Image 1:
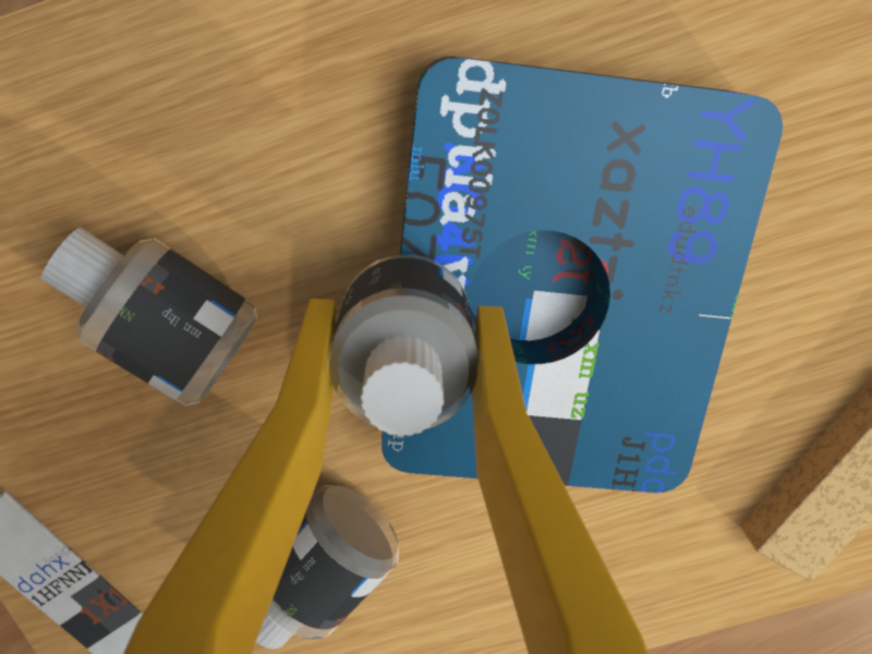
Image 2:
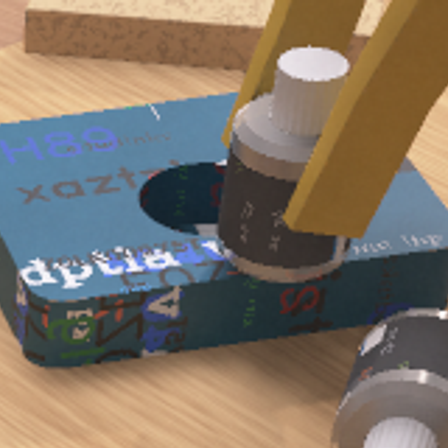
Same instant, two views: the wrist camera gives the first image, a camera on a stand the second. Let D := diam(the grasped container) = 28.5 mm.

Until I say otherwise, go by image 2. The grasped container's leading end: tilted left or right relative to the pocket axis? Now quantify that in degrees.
left, 1°
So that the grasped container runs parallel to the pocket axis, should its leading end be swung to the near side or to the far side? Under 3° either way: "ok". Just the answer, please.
ok
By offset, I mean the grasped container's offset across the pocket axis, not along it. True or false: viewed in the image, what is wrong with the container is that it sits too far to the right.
True
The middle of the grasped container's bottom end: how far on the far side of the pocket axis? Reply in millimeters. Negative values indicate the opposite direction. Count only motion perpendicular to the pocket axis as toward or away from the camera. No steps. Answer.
-26.0
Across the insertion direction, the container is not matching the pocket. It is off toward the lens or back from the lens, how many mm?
Toward the lens, 26.0 mm.
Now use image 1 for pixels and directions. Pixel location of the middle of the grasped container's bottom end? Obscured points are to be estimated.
(406, 312)
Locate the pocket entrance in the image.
(539, 299)
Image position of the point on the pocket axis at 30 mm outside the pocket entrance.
(565, 350)
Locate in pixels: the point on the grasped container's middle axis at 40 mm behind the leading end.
(402, 392)
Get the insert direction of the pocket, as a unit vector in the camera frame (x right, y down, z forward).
[-0.04, -0.36, 0.93]
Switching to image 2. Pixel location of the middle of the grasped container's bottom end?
(280, 251)
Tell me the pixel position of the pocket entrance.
(211, 198)
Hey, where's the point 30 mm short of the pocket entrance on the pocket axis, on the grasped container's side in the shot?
(227, 72)
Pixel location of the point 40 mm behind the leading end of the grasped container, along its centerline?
(311, 77)
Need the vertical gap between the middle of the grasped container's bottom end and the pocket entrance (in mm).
3.2 mm
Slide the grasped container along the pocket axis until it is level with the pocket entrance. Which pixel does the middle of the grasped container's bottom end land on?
(278, 264)
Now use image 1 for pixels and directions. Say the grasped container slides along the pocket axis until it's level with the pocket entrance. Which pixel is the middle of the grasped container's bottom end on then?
(406, 307)
